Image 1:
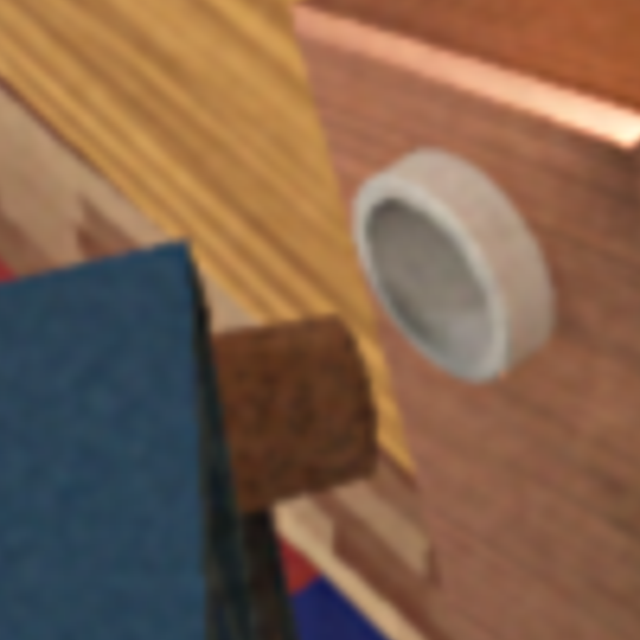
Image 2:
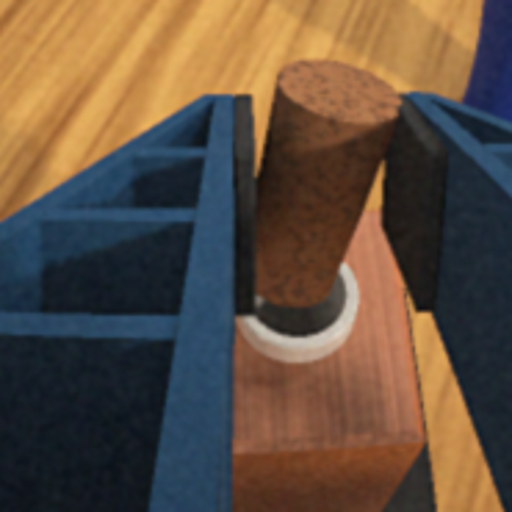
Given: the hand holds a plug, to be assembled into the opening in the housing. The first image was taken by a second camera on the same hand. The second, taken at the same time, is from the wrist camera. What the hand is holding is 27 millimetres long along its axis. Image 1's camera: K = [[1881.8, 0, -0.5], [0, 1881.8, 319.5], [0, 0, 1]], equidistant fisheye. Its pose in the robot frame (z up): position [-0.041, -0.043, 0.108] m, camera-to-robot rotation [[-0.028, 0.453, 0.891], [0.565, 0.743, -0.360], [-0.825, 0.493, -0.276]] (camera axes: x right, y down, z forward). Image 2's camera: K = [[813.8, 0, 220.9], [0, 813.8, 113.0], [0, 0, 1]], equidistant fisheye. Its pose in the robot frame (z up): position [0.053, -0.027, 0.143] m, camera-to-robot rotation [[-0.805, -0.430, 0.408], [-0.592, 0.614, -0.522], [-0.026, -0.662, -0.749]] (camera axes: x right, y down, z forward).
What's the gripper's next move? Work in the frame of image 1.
Swing the plug's back end 20.4 deg toward the bottom of the picture and 7.2 deg toward the viewer, pivoting on its leading end. Shift the plug 4 mm toward the top of the picture and 1 mm away from the viewer. Then push it straight in.
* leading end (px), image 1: x=349, y=396
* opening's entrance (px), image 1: x=427, y=283
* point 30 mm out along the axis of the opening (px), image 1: x=100, y=496
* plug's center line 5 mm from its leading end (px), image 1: x=283, y=411
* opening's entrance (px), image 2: x=297, y=292
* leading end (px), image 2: x=286, y=274
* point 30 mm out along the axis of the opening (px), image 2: x=310, y=161
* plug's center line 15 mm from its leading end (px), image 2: x=314, y=179
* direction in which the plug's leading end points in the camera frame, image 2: [-0.17, 0.85, 0.49]
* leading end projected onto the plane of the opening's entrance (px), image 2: x=283, y=314
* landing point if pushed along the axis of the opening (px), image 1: x=461, y=320
